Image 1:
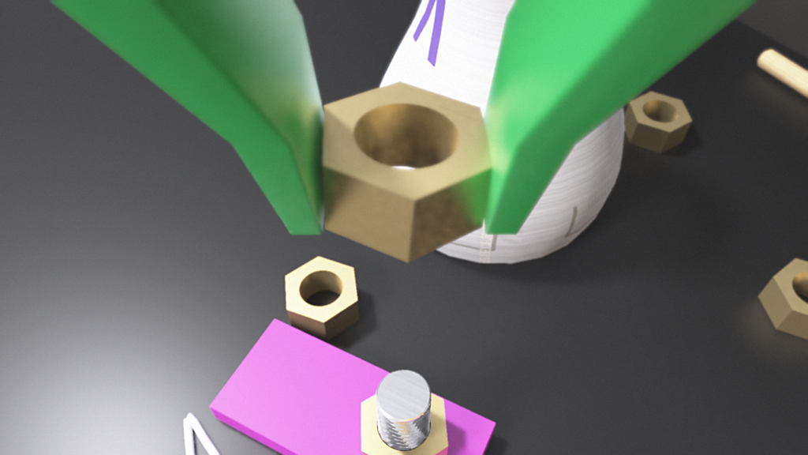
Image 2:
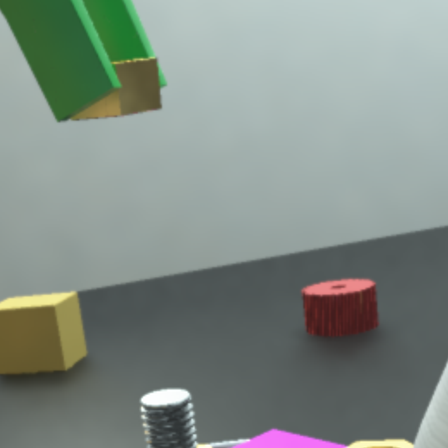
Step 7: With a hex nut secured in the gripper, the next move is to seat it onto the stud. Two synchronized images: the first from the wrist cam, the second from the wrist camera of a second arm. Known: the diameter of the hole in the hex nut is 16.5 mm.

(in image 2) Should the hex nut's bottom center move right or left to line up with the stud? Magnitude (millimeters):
3 mm right
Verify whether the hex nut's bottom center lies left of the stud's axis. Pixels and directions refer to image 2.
Yes
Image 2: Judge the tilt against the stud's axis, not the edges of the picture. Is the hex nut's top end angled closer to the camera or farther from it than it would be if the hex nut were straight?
It's angled closer to the camera.
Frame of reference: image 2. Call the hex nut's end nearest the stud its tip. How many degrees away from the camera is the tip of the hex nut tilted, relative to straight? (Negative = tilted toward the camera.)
5°
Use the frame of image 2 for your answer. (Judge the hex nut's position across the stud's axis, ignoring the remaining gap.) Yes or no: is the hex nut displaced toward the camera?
No
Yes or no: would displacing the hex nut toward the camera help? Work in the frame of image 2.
Yes
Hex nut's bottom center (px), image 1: [401, 198]
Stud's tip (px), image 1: [403, 394]
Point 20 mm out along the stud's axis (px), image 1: [403, 360]
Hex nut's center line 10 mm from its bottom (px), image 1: [405, 152]
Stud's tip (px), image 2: [165, 396]
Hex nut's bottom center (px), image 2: [112, 113]
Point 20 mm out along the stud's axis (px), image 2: [155, 333]
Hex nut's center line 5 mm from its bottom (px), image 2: [110, 95]
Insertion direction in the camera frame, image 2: [0.15, 0.96, 0.24]
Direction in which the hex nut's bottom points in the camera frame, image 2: [0.12, 0.94, 0.33]
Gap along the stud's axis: 85 mm
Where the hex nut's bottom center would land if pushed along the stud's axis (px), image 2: [154, 396]
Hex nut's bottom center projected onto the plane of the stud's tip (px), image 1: [402, 407]
